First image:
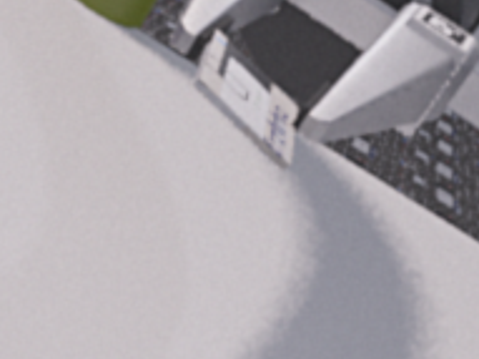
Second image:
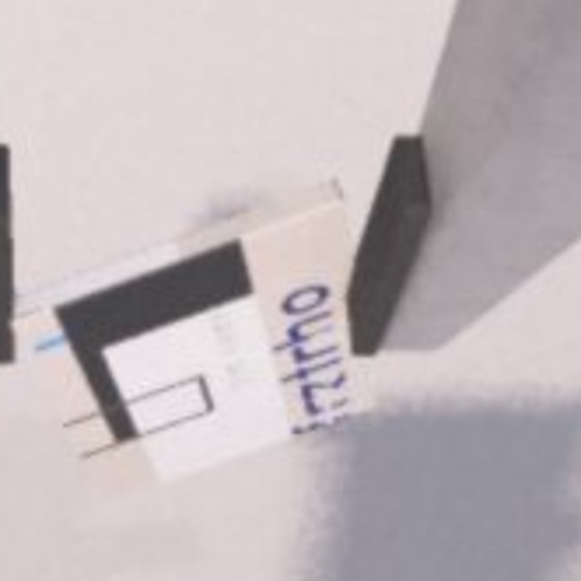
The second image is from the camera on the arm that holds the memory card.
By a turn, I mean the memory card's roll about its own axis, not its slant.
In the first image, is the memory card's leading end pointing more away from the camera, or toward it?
Toward
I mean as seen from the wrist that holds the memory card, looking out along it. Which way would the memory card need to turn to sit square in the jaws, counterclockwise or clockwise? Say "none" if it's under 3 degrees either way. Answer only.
Clockwise
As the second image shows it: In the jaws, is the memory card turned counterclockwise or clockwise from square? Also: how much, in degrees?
Counterclockwise, 14 degrees
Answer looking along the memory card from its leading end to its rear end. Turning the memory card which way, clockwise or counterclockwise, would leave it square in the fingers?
Counterclockwise
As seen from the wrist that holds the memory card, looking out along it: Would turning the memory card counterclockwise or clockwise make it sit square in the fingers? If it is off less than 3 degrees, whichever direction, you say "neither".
Clockwise
